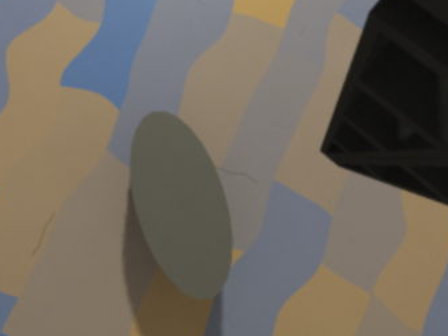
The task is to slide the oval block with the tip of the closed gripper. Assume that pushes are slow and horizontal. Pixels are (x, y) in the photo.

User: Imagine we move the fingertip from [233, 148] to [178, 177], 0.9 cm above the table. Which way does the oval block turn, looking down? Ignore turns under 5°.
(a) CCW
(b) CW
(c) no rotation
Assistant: a
